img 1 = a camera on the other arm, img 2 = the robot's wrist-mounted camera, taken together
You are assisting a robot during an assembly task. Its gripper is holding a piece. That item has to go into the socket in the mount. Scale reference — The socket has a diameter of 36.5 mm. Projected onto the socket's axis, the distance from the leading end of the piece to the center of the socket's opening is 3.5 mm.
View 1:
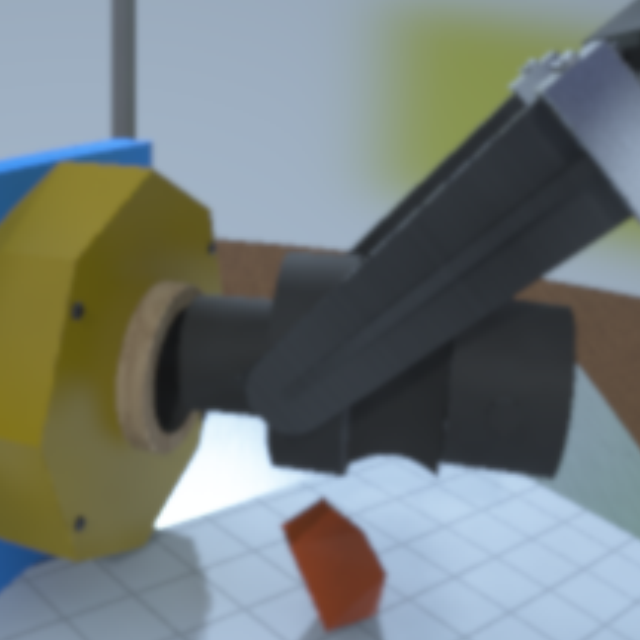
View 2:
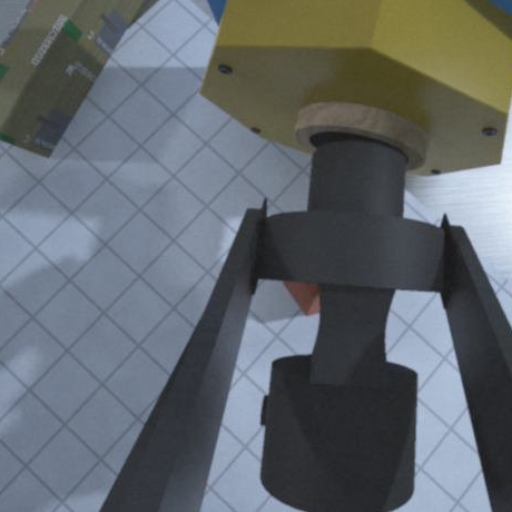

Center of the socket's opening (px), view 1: [181, 370]
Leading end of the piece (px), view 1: [194, 352]
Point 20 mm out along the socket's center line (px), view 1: [249, 384]
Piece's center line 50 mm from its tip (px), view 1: [379, 369]
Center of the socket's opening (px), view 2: [358, 151]
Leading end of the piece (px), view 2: [358, 156]
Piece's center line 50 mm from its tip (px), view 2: [348, 306]
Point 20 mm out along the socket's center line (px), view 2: [346, 205]
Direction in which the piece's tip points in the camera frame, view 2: [0.07, -0.98, 0.21]
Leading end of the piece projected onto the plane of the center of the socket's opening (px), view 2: [361, 147]
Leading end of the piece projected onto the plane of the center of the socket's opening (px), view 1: [182, 350]
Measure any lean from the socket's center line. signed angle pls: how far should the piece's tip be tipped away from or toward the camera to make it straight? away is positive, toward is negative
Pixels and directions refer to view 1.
+6°
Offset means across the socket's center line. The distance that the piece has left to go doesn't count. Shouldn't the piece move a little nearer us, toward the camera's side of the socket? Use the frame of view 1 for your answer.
No
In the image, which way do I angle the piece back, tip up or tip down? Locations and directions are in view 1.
Tip up
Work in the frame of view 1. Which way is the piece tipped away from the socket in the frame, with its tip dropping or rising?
dropping
